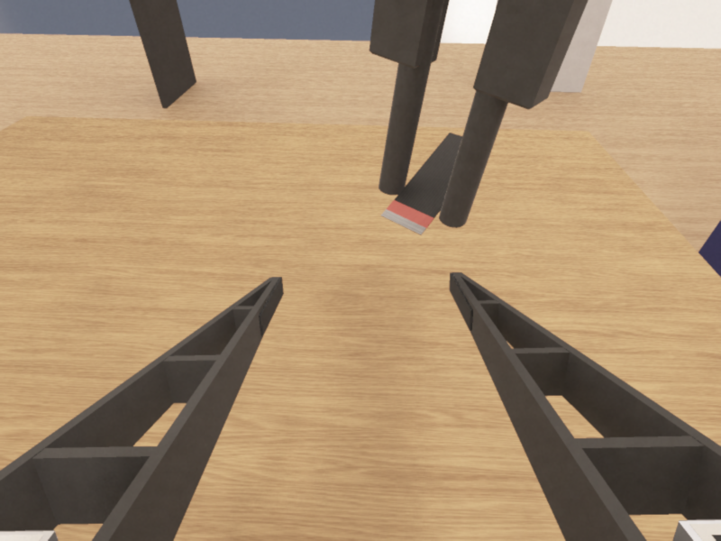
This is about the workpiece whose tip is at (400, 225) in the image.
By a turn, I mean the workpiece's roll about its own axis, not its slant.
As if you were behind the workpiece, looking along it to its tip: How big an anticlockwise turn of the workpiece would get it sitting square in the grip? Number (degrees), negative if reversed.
+7
